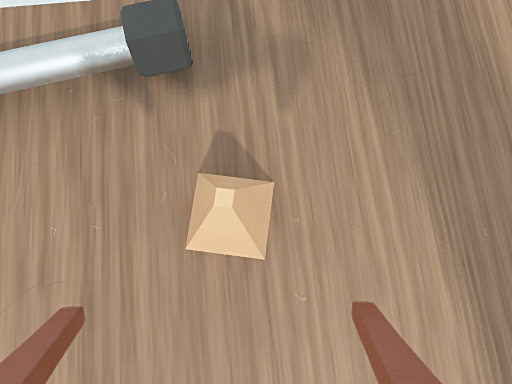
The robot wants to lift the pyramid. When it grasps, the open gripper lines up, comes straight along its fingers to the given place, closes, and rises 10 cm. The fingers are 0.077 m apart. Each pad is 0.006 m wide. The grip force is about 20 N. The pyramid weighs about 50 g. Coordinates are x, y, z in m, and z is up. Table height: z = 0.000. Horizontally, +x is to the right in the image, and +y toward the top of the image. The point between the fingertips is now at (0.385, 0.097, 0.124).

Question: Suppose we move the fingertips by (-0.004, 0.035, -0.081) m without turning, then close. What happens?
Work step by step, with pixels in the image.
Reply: Open fingertips: (151, 227) and (299, 225)
Their height above the table: 0.044 m
Way in: clear.
Between the pads: nothing. They close 0.002 m short of it.
Answer: The fingers miss it, and close on air.
